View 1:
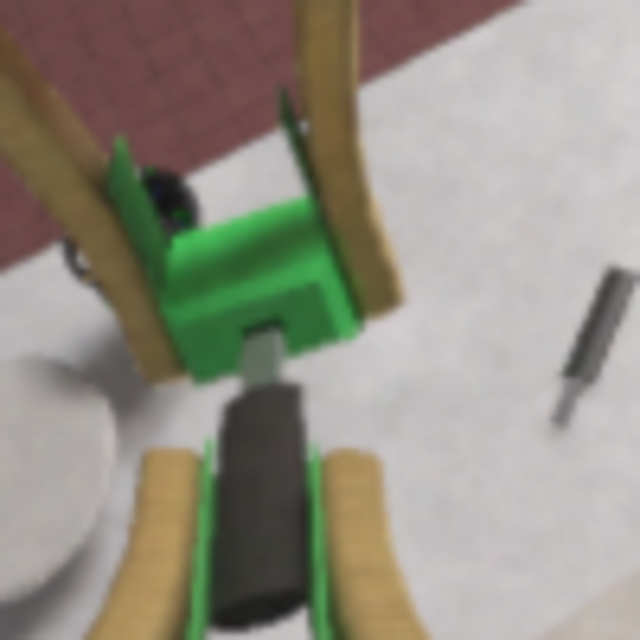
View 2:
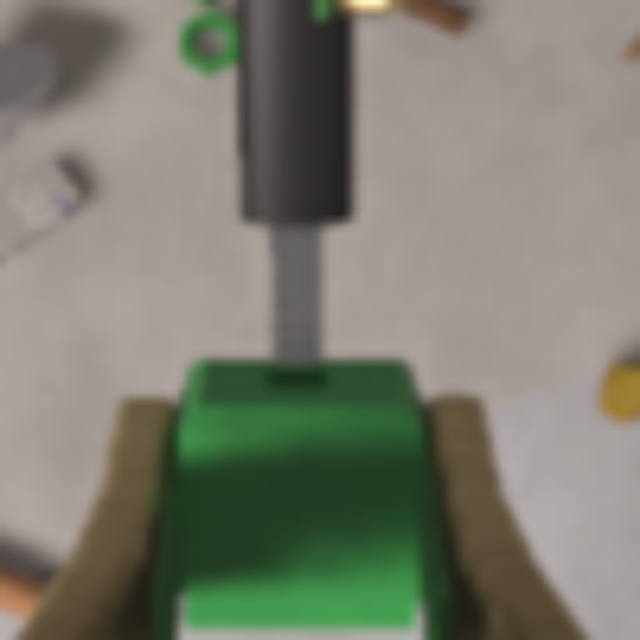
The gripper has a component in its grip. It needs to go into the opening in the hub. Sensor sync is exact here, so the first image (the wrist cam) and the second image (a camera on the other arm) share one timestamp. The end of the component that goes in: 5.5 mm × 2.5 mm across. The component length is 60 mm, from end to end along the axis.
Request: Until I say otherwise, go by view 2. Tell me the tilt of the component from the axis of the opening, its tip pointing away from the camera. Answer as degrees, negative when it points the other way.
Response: 0

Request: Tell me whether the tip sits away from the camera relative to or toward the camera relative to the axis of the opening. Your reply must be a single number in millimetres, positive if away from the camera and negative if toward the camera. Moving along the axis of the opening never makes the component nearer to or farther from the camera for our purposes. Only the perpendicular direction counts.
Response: 0.0

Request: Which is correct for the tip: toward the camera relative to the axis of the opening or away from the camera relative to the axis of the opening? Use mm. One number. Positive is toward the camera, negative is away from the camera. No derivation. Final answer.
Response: 0.0

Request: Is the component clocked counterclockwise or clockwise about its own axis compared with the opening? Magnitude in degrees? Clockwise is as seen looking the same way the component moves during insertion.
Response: Hard to tell from this view: somewhere between 31 degrees clockwise and 14 degrees counterclockwise. I'd look again from closer, or from another side.

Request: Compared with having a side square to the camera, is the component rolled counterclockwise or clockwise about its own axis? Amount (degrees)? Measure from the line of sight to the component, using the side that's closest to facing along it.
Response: Can't tell exactly from this view: probably between 27 degrees clockwise and 30 degrees counterclockwise. A closer look or another angle would help.

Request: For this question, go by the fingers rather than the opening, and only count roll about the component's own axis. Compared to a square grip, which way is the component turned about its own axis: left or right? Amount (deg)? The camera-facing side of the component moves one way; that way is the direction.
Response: Unclear from this view: probably between 7 degrees left and 37 degrees right. A closer look or another angle would help.
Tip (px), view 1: (263, 340)
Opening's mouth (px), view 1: (263, 332)
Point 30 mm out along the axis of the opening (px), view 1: (262, 443)
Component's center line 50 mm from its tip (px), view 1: (260, 551)
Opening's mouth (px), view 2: (296, 378)
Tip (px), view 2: (297, 358)
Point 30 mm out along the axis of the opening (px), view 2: (295, 122)
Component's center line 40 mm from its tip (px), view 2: (296, 3)
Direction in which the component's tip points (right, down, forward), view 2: [0.00, 0.93, 0.36]
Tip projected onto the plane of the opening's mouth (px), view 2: (297, 378)
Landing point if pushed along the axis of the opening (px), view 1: (263, 332)

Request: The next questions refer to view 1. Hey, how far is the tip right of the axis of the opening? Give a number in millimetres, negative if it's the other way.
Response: 0.0
